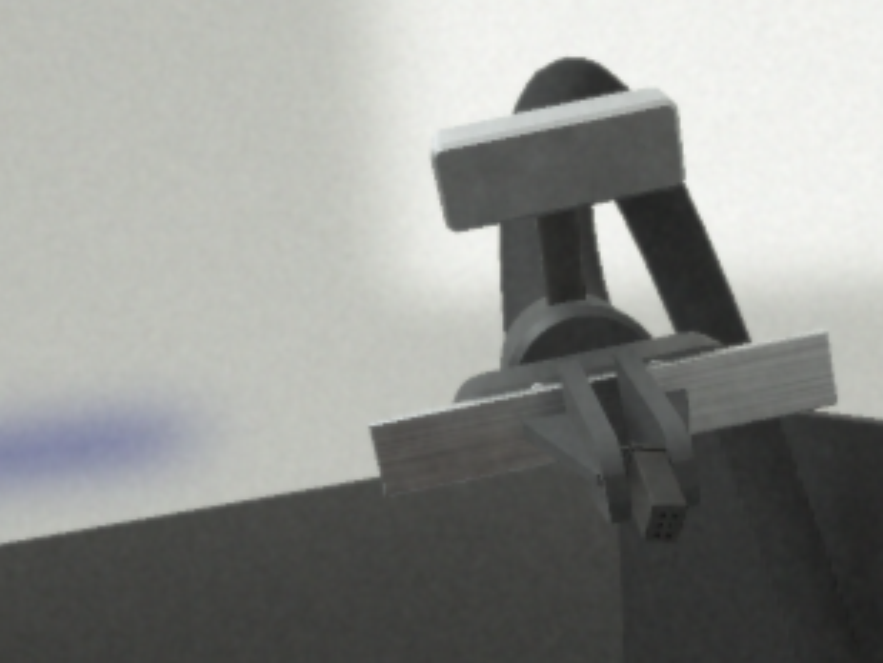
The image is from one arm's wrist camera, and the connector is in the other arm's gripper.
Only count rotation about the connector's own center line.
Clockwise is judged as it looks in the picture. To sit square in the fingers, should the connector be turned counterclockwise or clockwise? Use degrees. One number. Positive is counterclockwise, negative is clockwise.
18
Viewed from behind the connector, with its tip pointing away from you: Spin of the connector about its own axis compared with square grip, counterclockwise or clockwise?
Counterclockwise
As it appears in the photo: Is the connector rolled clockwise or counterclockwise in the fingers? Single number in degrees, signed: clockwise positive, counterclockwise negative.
18
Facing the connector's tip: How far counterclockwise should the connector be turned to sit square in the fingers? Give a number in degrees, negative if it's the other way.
18
